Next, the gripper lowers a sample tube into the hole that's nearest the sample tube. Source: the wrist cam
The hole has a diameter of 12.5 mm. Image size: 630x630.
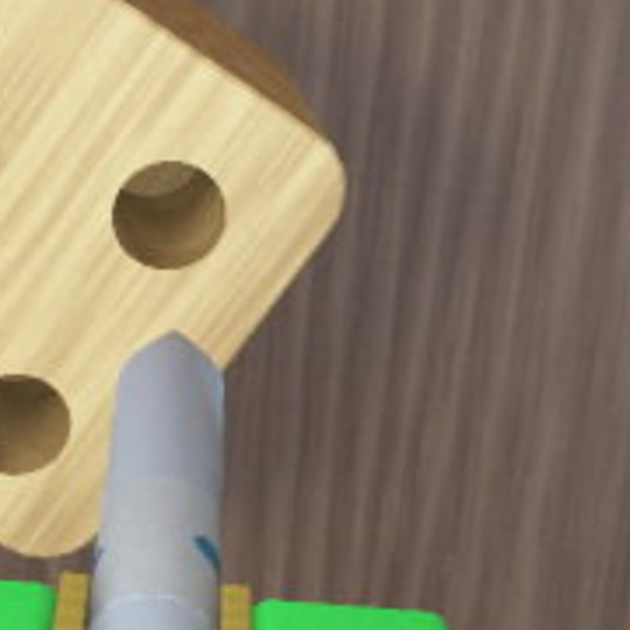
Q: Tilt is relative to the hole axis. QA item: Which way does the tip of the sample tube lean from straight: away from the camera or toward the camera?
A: The tip leans 4° toward the camera.

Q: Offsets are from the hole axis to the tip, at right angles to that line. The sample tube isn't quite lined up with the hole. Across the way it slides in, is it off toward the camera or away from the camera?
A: toward

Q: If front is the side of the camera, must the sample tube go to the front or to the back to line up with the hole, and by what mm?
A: To the back, 1 mm.

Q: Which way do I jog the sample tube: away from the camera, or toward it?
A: away

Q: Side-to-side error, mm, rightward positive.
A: -3 mm

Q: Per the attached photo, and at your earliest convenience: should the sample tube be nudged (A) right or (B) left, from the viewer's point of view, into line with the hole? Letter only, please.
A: A

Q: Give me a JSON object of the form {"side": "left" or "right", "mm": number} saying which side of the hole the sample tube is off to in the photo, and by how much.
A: {"side": "left", "mm": 3}

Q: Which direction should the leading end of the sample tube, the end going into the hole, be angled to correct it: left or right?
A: left

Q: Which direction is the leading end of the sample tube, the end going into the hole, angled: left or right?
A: right
